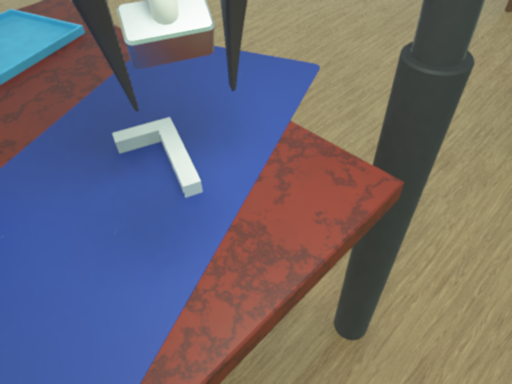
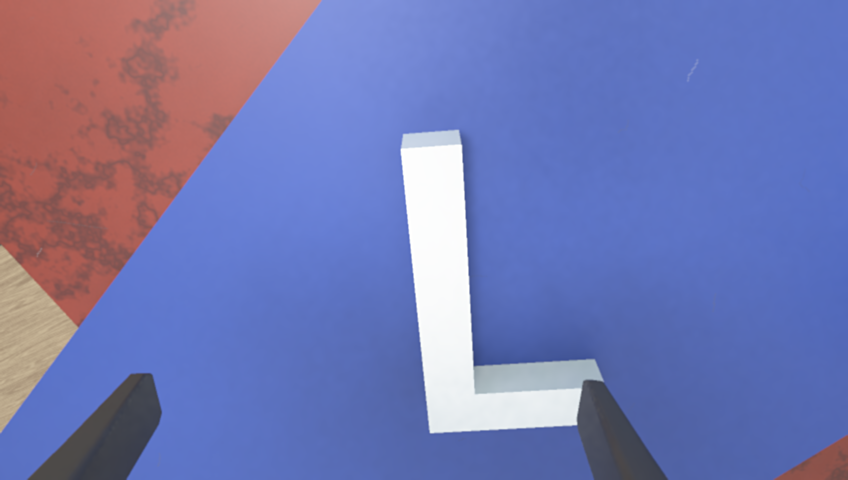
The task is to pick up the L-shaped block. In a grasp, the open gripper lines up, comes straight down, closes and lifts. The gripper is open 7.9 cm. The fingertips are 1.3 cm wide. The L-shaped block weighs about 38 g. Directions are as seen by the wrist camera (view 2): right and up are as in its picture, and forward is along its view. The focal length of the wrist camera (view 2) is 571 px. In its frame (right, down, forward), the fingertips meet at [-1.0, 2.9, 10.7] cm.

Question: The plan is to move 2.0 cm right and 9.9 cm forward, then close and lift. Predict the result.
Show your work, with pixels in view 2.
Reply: Open fingertips: [339, 320] and [559, 323]
Their height above the table: 0.3 cm
Way in: clear.
The fingers overlap it by 1.2 cm from their tips.
Width at the pads: 1.7 cm
Once gripped, the pads press on it head-on.
Weight: about 38 g
Center of mass: [472, 326], 0.9 cm horizontally from the middle of where it's gripped
The pads can hold that.
Answer: It's held firmly, and lifts cleanly.
